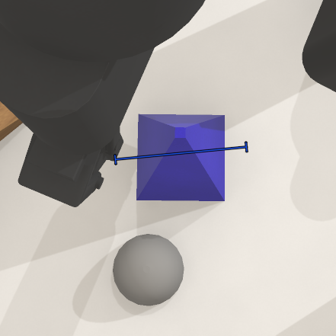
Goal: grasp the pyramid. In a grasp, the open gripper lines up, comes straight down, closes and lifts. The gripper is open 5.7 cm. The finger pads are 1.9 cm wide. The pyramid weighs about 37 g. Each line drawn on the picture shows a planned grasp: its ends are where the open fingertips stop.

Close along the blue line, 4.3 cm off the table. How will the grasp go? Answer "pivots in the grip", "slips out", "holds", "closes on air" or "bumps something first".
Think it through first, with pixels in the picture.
Open fingertips: (115, 159) and (246, 146)
Way in: clear.
The fingers overlap it by 1.7 cm from their tips.
Width at the pads: 1.5 cm
Once gripped, the pads press on it about 20° from head-on.
Weight: about 37 g
Center of mass: (180, 151), 0.2 cm horizontally from the middle of where it's gripped
The pads can hold that.
Answer: holds
